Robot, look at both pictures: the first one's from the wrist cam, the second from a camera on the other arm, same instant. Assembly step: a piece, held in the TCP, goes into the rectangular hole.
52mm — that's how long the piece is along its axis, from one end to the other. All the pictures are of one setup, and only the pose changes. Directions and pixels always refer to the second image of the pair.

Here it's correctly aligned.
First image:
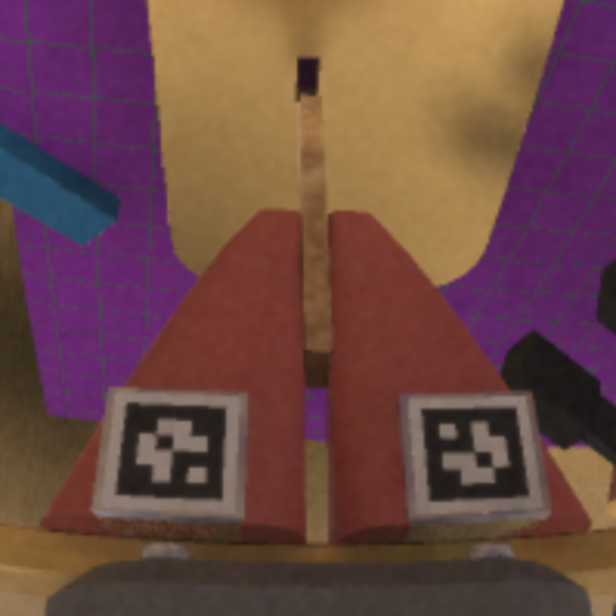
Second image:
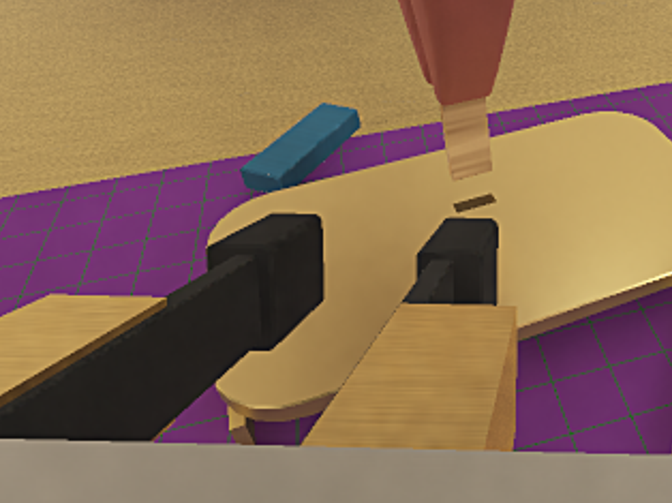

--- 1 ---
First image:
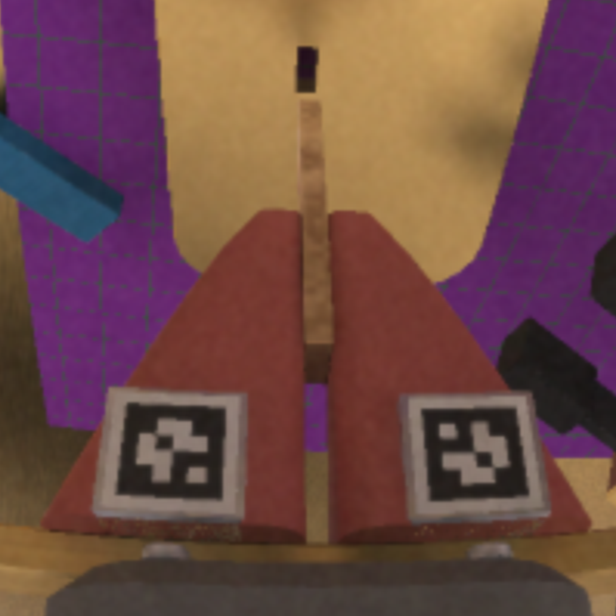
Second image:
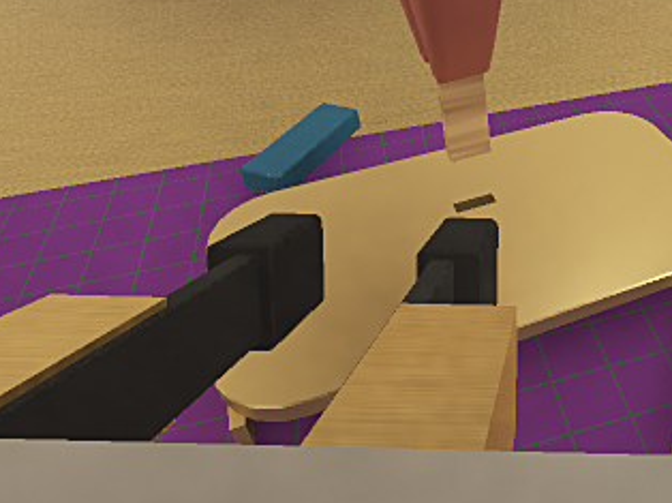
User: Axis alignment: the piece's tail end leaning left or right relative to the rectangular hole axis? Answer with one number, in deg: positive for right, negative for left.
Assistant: 0

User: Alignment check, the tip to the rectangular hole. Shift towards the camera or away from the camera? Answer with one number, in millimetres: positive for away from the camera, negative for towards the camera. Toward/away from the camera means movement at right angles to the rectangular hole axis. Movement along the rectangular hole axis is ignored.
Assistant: 0

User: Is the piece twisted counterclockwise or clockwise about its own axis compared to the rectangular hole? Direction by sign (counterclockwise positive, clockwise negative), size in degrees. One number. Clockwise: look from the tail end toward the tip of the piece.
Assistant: 0

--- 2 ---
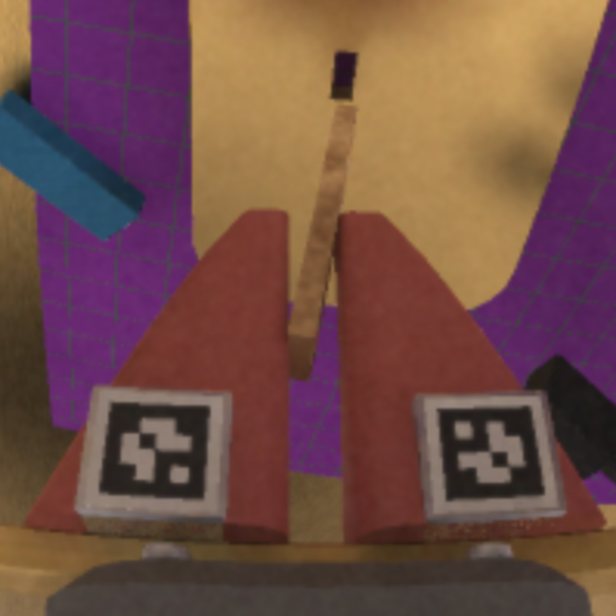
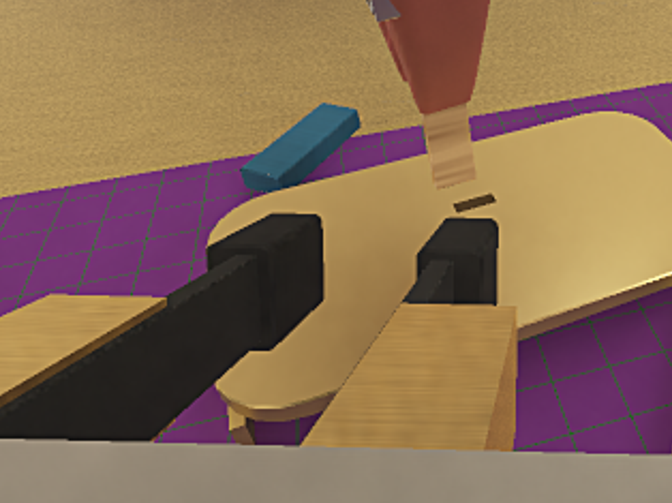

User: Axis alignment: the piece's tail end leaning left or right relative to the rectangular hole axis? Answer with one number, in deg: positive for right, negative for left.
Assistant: -1

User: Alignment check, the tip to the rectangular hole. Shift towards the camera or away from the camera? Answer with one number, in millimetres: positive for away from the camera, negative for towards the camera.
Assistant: 2

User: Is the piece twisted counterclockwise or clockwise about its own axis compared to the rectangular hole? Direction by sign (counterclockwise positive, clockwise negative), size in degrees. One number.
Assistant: 1

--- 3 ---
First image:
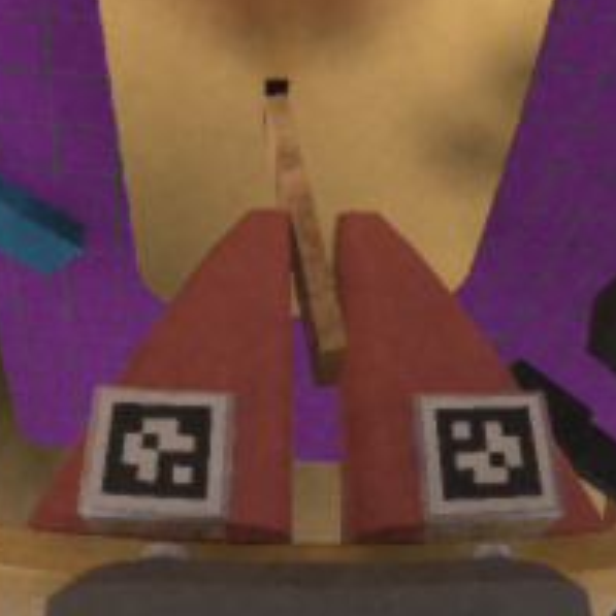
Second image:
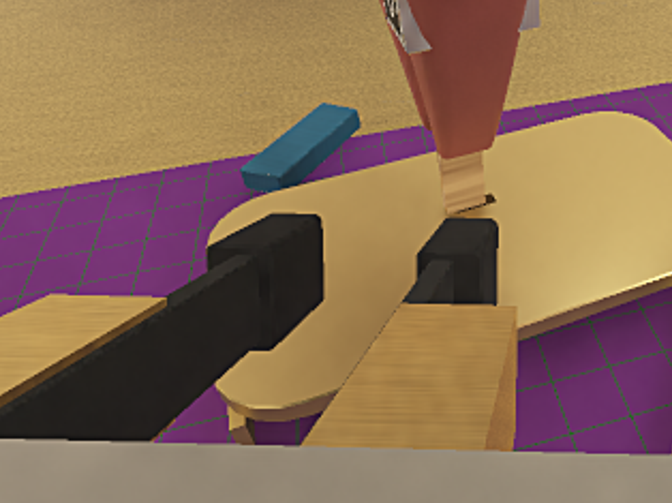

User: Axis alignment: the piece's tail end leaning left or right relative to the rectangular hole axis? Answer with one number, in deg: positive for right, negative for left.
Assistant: 2

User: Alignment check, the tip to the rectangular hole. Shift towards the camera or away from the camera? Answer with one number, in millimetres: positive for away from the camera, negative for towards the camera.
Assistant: 1

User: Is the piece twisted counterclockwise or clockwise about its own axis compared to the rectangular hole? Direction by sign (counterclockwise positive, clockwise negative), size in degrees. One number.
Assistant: 0

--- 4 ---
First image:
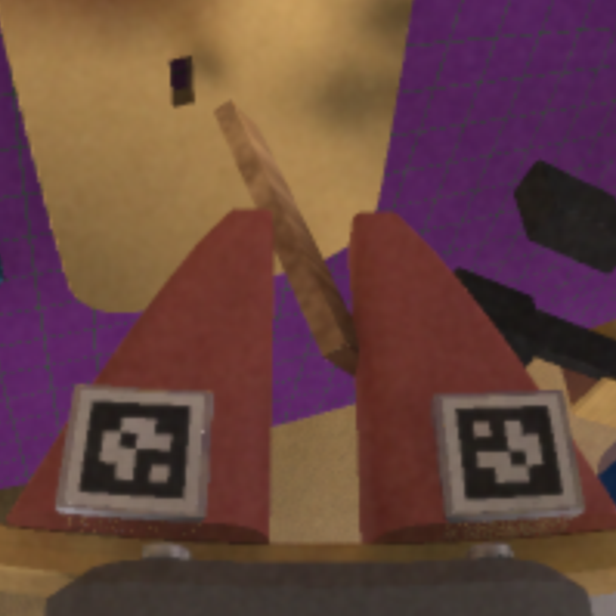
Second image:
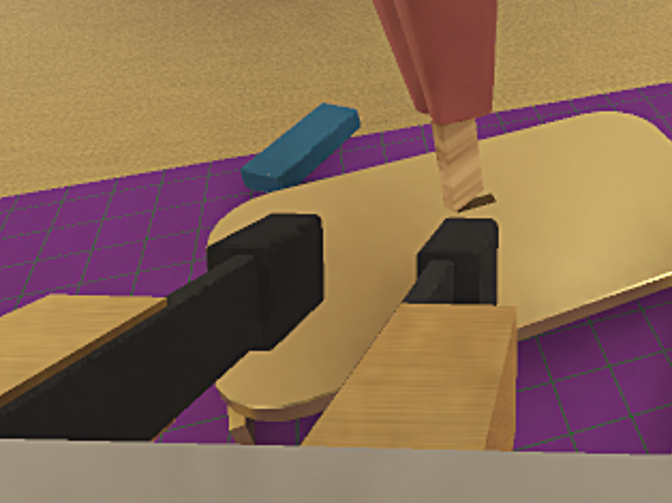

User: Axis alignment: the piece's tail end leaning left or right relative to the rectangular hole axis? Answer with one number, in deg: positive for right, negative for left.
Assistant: 0

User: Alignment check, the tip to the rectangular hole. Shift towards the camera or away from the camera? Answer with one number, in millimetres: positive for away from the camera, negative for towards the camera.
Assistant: 8

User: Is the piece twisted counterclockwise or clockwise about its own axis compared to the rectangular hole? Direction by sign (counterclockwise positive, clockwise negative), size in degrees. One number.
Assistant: 31
